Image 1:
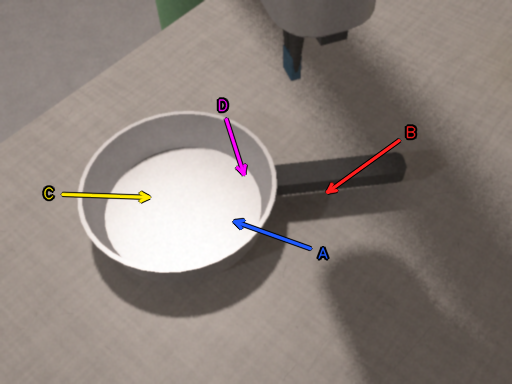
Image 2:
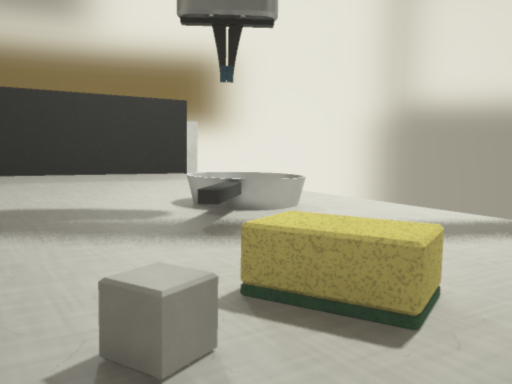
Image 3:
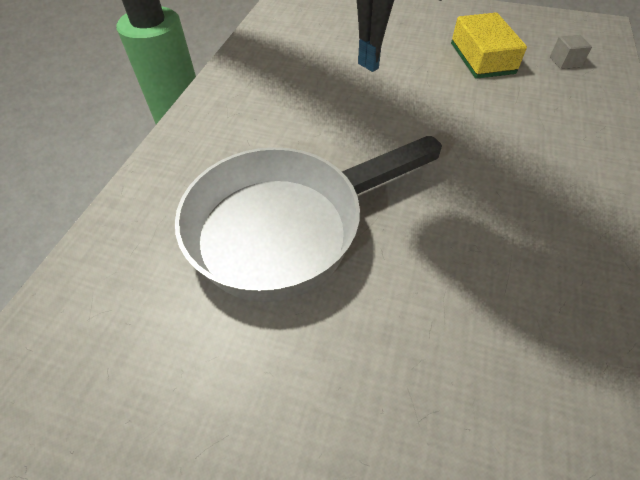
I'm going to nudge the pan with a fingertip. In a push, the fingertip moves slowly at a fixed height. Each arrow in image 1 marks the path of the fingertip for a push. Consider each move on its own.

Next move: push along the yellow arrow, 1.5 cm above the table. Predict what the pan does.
It slides along with almost no turn.

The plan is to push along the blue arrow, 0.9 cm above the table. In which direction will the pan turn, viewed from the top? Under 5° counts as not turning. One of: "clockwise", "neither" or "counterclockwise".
neither
